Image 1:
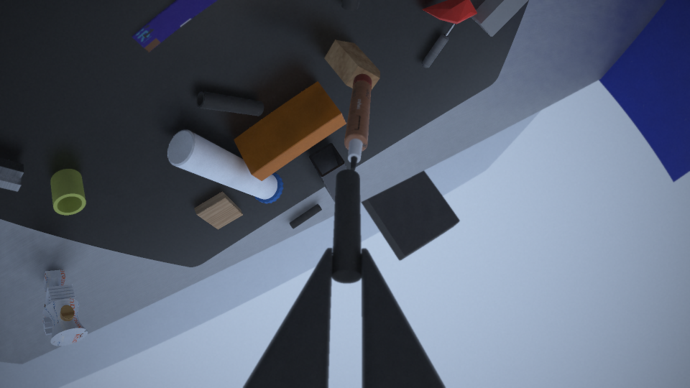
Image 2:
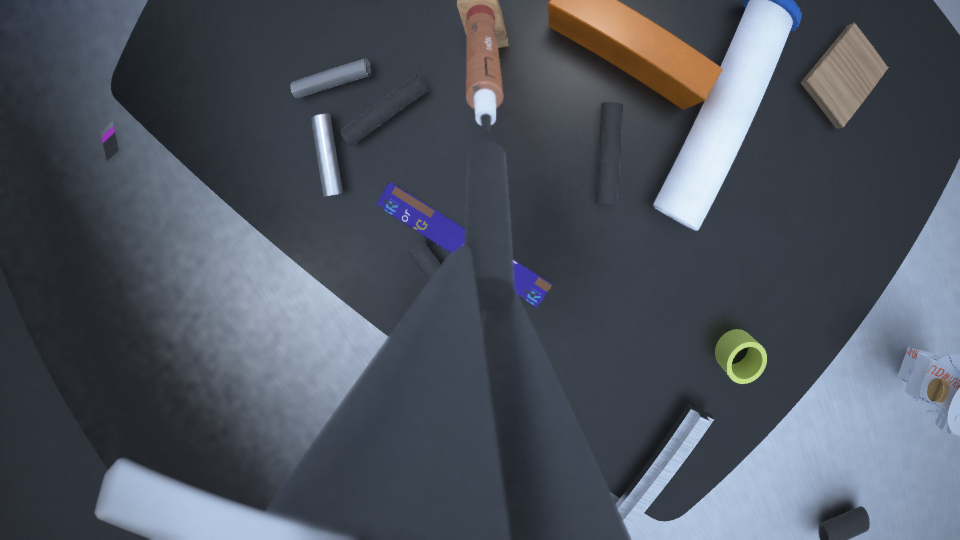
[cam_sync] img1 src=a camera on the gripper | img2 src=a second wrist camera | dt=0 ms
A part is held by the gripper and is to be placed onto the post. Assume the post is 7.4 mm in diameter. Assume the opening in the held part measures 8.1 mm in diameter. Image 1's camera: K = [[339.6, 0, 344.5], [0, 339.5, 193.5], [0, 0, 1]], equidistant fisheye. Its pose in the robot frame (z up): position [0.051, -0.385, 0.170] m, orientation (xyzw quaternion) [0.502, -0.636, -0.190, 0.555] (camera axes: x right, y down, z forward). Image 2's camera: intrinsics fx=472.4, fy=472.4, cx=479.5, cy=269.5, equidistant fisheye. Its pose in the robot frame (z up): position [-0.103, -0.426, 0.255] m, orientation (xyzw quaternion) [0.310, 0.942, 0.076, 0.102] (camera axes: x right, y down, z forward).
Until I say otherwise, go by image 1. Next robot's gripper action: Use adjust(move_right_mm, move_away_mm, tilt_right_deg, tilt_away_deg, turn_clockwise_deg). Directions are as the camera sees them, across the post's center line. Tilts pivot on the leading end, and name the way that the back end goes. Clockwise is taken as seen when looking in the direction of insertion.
adjust(2.0, 1.9, -5, -2, 0)
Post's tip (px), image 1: (352, 169)
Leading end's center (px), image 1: (347, 177)
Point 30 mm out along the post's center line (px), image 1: (347, 215)
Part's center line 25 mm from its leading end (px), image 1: (347, 219)
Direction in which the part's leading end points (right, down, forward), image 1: [0.01, -0.76, 0.66]
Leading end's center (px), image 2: (486, 156)
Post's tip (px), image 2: (486, 133)
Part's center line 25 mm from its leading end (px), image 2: (487, 210)
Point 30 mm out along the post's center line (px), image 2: (489, 200)
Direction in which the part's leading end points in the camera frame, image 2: [0.00, -0.74, 0.67]
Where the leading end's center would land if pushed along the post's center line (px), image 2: (485, 140)
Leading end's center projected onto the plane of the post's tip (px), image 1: (349, 166)
